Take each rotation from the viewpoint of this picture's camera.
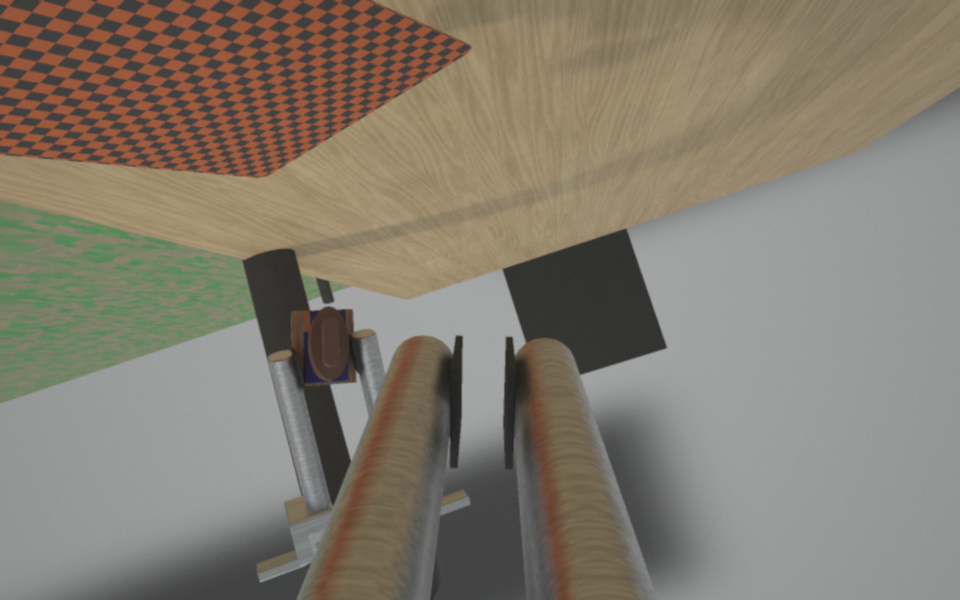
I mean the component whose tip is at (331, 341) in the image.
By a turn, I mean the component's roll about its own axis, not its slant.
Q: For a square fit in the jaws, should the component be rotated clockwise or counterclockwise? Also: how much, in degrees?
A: Counterclockwise, 12 degrees
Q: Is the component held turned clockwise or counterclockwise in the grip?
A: Clockwise
